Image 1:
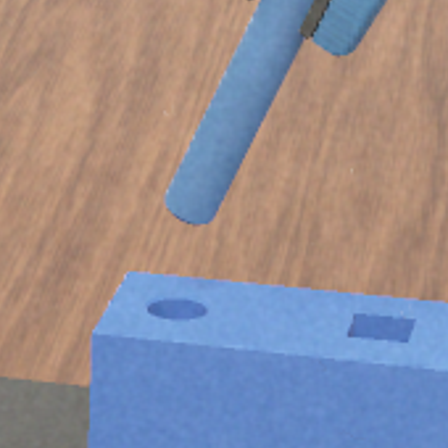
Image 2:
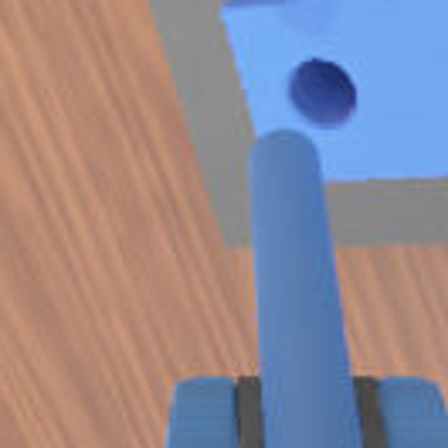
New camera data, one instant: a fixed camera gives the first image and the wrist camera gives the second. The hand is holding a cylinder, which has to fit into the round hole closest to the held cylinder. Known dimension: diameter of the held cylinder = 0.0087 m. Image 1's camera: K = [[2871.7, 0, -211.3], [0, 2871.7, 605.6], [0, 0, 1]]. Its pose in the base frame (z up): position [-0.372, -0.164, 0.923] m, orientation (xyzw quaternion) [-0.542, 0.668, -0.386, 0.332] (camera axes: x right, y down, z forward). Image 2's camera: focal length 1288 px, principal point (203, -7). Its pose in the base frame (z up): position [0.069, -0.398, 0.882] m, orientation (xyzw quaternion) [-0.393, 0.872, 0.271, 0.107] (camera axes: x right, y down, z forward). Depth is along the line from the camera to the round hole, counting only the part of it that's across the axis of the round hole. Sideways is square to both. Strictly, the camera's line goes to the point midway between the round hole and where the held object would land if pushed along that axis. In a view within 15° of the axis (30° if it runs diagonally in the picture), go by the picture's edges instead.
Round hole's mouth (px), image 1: (177, 307)
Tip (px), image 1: (187, 211)
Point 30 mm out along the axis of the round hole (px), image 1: (185, 131)
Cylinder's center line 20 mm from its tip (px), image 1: (237, 110)
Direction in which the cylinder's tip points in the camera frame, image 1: [-0.30, 0.70, 0.65]
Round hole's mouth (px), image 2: (320, 93)
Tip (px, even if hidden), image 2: (283, 156)
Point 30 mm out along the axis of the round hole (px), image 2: (235, 214)
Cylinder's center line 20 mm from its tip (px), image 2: (293, 255)
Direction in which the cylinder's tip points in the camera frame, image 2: [0.00, -0.42, 0.91]
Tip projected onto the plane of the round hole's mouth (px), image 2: (326, 93)
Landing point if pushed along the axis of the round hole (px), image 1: (182, 307)
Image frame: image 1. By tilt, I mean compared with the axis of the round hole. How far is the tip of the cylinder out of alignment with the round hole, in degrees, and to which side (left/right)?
21 degrees, left
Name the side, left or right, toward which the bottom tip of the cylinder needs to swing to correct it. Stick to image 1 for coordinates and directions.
right
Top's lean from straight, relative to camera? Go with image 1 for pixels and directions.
11° toward the camera.
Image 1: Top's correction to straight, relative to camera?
11° away from the camera.
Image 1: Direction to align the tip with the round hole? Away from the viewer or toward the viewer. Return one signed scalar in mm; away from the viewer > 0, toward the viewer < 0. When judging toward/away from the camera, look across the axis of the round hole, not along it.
0.2
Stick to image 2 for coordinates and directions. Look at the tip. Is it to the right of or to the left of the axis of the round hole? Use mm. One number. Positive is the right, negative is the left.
0.6
